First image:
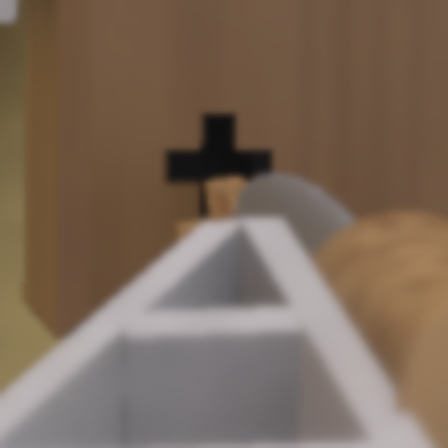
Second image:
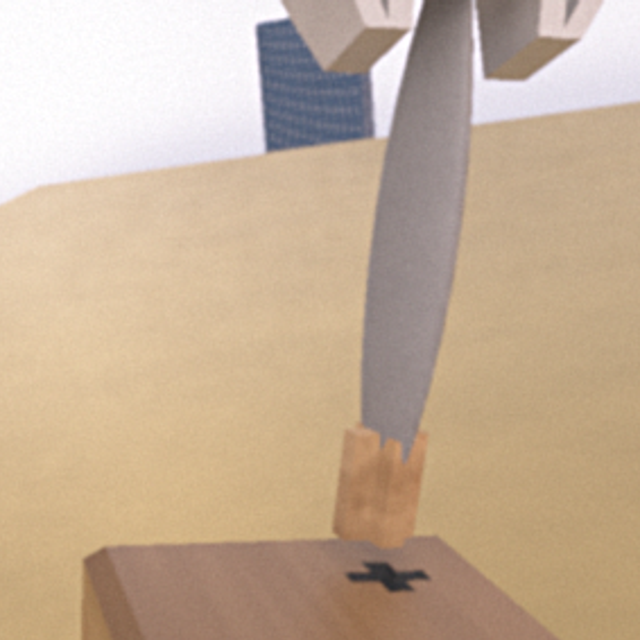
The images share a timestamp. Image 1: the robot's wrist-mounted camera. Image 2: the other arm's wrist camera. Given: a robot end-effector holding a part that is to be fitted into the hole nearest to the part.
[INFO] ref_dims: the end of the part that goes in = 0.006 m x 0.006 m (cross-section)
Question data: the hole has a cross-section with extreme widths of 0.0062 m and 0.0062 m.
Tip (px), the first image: (228, 231)
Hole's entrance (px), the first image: (218, 166)
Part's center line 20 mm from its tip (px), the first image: (305, 282)
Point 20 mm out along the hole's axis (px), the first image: (307, 205)
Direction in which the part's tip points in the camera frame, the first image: [-0.01, -0.02, 1.00]
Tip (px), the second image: (372, 535)
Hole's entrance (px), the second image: (387, 576)
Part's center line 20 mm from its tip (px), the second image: (408, 272)
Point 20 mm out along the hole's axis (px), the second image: (415, 309)
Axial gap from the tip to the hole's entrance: 2 mm
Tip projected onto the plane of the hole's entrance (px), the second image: (369, 560)
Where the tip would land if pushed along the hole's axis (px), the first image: (220, 226)

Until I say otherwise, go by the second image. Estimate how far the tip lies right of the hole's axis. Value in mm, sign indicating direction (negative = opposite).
-1

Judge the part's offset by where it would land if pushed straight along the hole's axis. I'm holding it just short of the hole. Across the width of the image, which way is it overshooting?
To the left.

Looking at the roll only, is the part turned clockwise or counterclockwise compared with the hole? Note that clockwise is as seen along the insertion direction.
Counterclockwise

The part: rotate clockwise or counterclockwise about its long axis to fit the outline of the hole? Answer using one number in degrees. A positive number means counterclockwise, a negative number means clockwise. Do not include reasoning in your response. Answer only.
-9.4

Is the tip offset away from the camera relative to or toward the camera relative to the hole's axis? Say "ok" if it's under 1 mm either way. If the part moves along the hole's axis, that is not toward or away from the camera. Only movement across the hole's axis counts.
Away

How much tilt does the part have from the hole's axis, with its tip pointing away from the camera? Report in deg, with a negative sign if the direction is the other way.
-0.9

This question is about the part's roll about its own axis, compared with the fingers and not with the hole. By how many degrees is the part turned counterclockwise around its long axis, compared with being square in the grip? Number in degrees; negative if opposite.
6.6

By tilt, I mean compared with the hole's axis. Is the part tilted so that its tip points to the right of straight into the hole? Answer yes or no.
no

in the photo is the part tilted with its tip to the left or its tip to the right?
left

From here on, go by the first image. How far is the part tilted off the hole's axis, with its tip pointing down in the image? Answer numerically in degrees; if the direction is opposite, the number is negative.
-0.1
